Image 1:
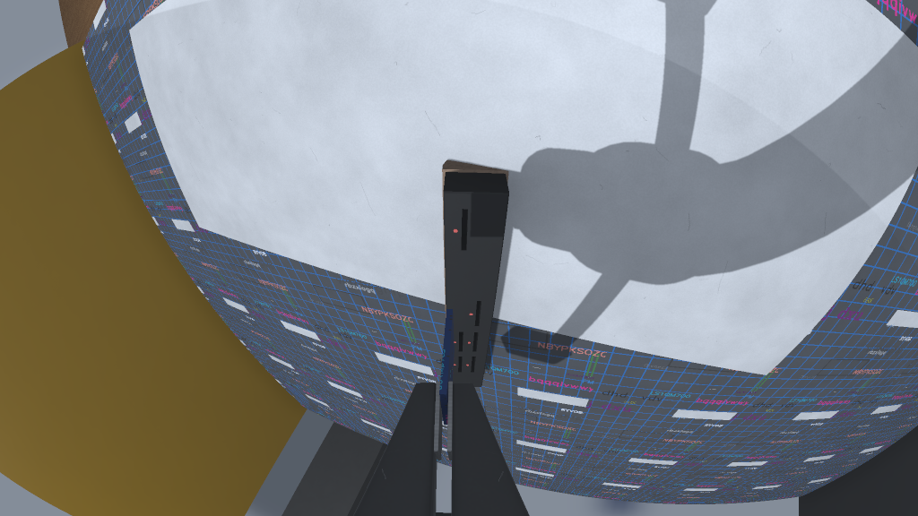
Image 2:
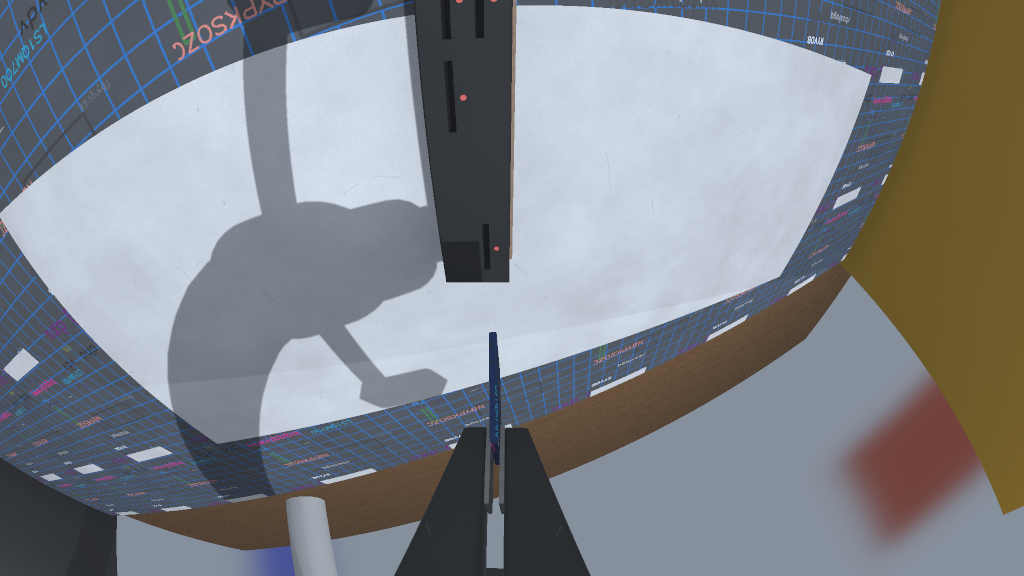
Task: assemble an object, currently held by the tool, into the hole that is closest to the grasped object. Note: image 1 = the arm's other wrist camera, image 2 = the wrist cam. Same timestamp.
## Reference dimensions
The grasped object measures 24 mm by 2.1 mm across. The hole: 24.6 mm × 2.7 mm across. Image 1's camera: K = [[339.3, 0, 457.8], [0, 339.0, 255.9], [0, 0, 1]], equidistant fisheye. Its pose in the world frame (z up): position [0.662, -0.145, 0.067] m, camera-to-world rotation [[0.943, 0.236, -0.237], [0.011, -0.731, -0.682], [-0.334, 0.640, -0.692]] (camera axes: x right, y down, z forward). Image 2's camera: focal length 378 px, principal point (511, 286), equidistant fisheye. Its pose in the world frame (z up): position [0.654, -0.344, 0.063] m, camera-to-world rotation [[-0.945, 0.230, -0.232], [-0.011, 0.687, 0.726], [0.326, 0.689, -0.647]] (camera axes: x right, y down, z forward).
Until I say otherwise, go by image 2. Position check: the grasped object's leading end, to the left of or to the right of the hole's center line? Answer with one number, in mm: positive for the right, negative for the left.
4
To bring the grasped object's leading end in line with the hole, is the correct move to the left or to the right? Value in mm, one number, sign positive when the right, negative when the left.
-4
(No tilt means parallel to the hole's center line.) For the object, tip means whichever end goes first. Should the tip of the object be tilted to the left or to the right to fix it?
The tip should be tilted to the right.
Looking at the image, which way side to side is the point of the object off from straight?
Left
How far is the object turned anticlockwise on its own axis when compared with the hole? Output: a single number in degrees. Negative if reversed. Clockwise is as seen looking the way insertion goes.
2
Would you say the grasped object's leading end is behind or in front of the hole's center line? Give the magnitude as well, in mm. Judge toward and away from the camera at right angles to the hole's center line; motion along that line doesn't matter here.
In front, 4 mm
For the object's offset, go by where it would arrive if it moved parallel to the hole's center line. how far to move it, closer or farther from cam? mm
farther, 4 mm
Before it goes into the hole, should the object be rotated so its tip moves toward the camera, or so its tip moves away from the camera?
It should be rotated so its tip moves away from the camera.
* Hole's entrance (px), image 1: (464, 230)
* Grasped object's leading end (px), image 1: (450, 330)
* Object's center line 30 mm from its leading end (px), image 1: (445, 405)
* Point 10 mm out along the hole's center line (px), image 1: (464, 244)
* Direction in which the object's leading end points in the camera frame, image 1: [0.04, -0.64, 0.77]
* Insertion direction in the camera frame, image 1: [0.02, -0.68, 0.73]
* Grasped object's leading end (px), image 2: (495, 353)
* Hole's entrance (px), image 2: (486, 248)
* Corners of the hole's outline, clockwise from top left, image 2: (481, 224), (488, 224), (490, 269), (484, 269)
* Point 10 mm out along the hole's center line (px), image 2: (485, 264)
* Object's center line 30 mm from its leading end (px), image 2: (496, 448)
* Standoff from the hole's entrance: 53 mm
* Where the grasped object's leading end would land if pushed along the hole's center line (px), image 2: (497, 241)
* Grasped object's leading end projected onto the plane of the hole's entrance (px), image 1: (454, 236)
